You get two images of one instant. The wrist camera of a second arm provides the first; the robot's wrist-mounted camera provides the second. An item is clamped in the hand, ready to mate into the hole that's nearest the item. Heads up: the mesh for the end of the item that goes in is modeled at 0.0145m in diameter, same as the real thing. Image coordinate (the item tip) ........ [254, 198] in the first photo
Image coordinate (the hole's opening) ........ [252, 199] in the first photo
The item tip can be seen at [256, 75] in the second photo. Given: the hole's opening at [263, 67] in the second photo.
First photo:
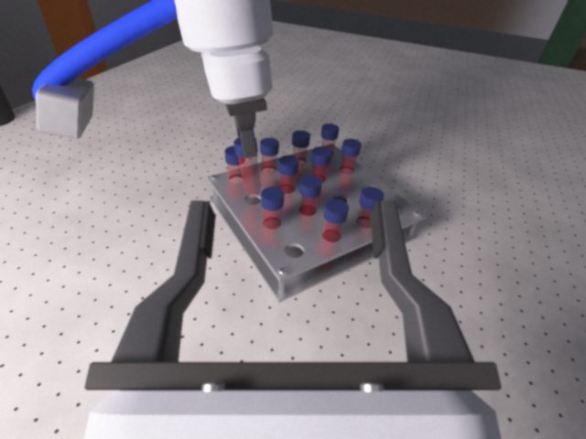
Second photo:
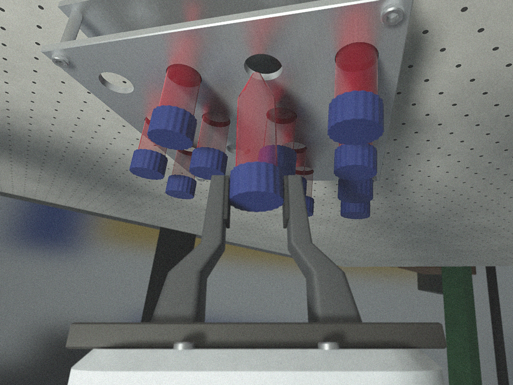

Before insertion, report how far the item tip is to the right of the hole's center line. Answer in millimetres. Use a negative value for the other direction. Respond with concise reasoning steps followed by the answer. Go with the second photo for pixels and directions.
Tip at [256, 75], hole at [263, 67]
Gap along the axis ≈ 2.7 mm
Pushed straight in, it lands at [257, 69]
Its miss has a component of 5.5 px to the left
Scale that way ≈ 2.51 px/mm
Offset = 5.5 / 2.51 = 2.2 mm
=> -2.2
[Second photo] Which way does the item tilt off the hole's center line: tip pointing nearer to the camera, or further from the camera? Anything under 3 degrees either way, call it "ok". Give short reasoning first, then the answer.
If it were straight, the item would be seen about 52° from end-on
It's seen about 46° from end-on
Its rear end leans 52 - 46 = 6° nearer to the camera, so its tip points further from the camera
=> Further
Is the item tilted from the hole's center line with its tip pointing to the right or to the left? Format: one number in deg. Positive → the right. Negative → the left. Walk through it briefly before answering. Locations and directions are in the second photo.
Tip at [256, 75]
50 mm back along its center line: [256, 189]
If it were straight, that would be at [240, 194]
The difference has a component of 14.8 px to the right
At about 2.92 px/mm, that's 14.8 / 2.92 = 5.1 mm
Its rear end leans asin(5.1 / 50) = 6° that way, so its tip points to the left
=> -6
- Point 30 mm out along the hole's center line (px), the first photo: [252, 171]
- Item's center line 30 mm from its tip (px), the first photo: [249, 168]
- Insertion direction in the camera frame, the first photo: [-0.06, 0.75, 0.66]
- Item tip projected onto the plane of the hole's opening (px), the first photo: [254, 200]
